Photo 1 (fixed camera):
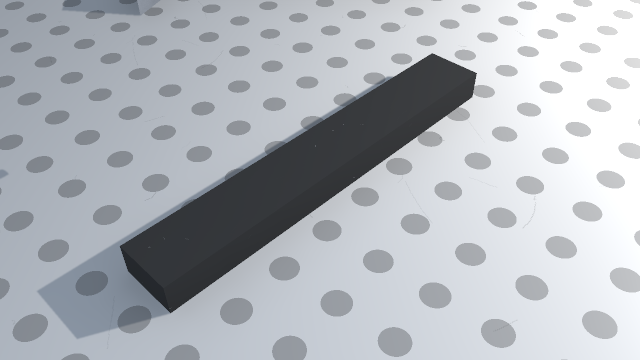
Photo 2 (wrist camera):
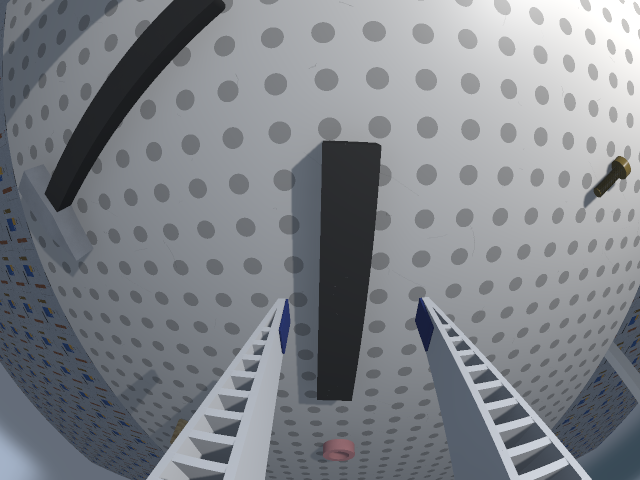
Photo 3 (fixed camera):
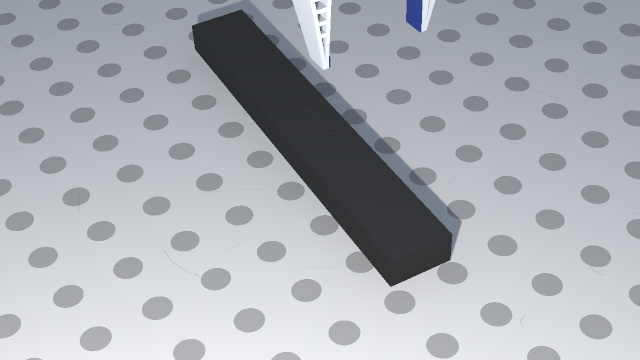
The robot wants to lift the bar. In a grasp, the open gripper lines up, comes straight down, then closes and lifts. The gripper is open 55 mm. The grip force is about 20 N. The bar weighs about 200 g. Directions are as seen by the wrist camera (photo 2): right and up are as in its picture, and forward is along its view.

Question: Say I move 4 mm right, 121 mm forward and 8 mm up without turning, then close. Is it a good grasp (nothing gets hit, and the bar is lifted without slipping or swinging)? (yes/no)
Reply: yes
